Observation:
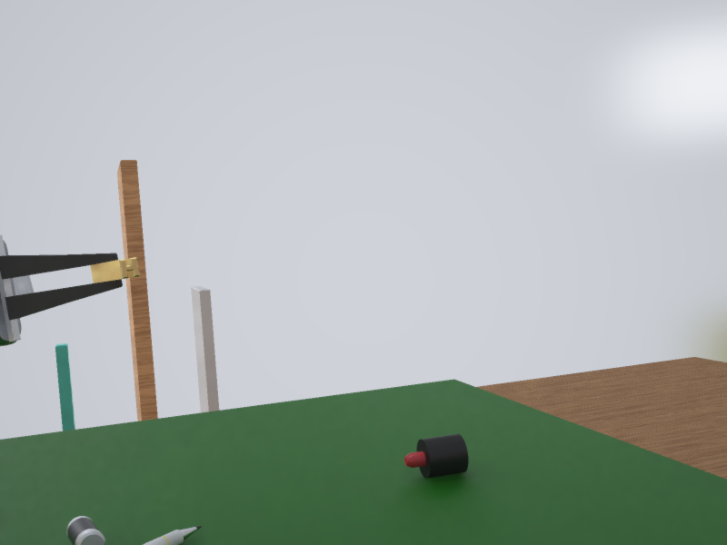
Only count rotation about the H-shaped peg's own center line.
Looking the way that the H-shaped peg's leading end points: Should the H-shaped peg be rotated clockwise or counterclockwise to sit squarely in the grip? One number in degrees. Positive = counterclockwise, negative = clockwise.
0
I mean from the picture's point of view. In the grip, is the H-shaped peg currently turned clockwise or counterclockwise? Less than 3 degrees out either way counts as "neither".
neither
